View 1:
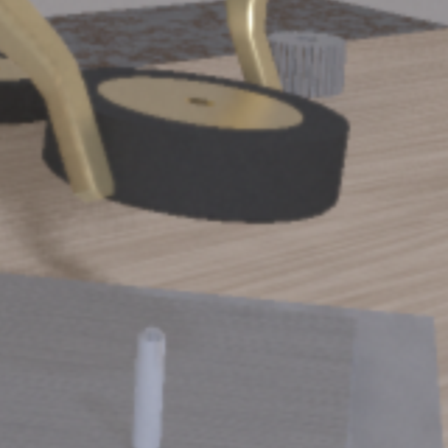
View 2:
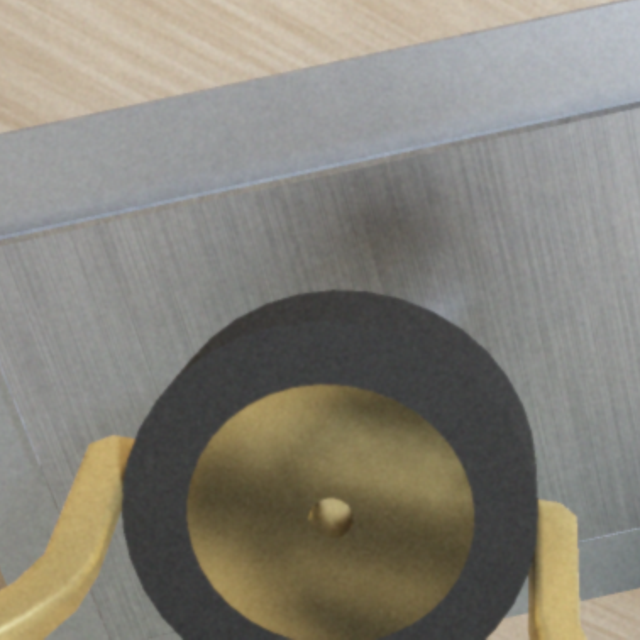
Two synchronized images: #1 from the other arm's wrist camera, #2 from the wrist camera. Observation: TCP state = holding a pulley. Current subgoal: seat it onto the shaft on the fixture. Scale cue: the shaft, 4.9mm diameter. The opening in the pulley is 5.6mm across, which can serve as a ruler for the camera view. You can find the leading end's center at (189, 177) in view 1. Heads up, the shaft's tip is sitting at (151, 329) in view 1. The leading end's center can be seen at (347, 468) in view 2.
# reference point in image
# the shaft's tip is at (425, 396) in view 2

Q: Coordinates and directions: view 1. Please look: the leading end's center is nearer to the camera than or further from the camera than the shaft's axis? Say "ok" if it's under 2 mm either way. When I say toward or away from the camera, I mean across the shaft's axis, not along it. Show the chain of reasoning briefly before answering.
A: View 1: leading end at (189, 177), shaft at (151, 329)
View 2: leading end at (347, 468), shaft at (425, 396)
Let g be the gap along the axis, d the offset away from view 1's camera, and s the offset to the right in view 1
s ≈ 5.3 mm
In view 1 it looks 26.7 mm out along the axis: 0.93 g + 0.37 d = 26.7
In view 2 it looks -10.4 mm across the axis (right is positive): -0.92 d - 0.39 s = -10.4
Solving: g = 25.1 mm, d = 9.1 mm
So: Further

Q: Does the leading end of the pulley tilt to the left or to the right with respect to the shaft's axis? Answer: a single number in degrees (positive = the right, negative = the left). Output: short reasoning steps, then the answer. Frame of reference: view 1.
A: Leading end at (189, 177)
10 mm back along its center line: (197, 123)
If it were straight, that would be at (192, 123)
The difference has a component of 5.1 px to the right
At about 5.61 px/mm, that's 5.1 / 5.61 = 0.9 mm
Its tail end leans asin(0.9 / 10) = 5° that way, so its leading end points to the left
So: -5
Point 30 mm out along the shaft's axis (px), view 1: (159, 163)
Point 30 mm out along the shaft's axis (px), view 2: (420, 497)
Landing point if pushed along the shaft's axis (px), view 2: (362, 387)
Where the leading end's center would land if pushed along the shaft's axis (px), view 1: (182, 312)

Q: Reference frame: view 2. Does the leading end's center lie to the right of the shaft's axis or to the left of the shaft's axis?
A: Left

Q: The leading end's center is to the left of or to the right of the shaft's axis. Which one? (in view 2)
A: Left
